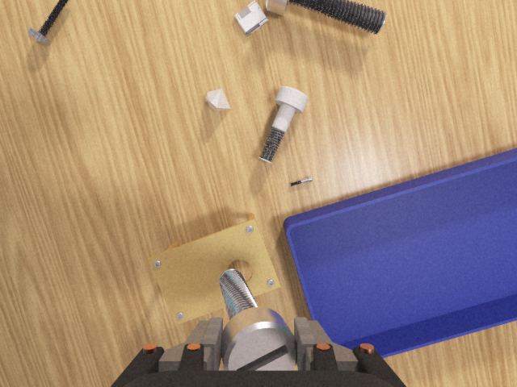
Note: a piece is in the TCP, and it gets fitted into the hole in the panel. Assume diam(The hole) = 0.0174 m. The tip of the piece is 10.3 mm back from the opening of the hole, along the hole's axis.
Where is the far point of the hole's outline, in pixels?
(237, 284)

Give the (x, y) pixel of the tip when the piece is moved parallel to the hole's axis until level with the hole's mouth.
(232, 274)

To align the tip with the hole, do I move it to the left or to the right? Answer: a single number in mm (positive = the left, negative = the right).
-4.6

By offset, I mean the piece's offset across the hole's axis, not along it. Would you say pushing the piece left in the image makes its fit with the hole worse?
Yes

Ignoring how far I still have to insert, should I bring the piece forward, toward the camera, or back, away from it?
I should bring it forward.

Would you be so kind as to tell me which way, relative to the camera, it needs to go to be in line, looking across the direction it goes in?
Toward the camera

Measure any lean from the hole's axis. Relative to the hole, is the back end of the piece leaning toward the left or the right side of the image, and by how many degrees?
Toward the right side, 13.2 degrees

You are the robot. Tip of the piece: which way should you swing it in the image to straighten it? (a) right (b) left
a

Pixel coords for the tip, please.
(231, 280)

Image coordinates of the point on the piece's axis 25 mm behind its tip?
(237, 296)

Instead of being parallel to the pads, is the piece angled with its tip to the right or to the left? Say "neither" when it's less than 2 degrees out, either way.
Left

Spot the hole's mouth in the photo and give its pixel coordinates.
(239, 271)

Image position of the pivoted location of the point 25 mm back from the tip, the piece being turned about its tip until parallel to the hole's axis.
(227, 297)

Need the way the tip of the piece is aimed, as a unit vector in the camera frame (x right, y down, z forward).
[-0.23, -0.11, 0.97]

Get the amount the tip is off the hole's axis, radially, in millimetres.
5.3
